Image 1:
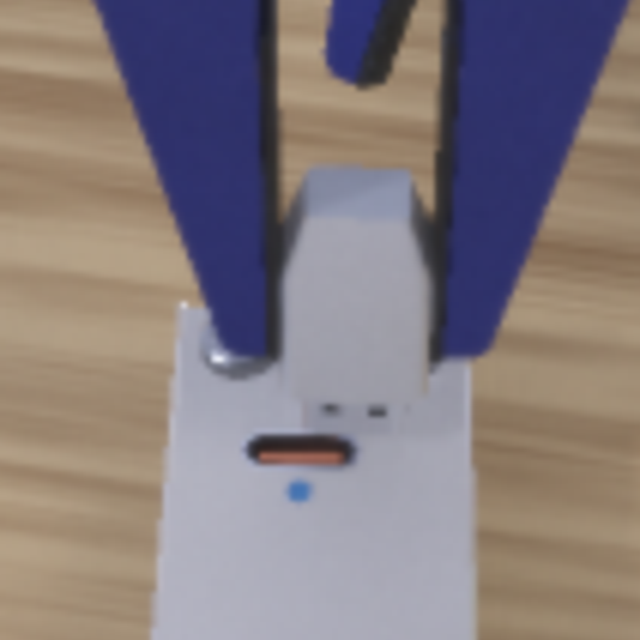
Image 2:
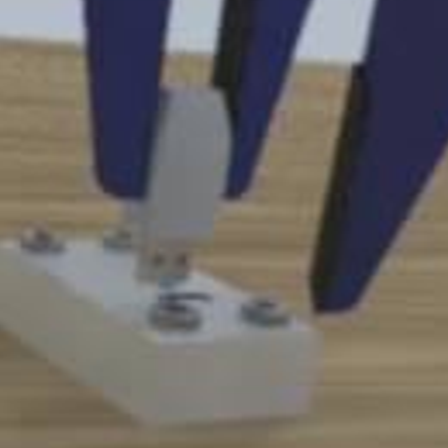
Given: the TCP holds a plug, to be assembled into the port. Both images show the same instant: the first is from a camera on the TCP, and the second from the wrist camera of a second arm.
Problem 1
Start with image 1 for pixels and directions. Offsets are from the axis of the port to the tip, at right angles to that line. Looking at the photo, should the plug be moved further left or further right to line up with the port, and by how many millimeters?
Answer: Further left, 4.4 mm
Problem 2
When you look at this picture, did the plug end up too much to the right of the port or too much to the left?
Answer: right
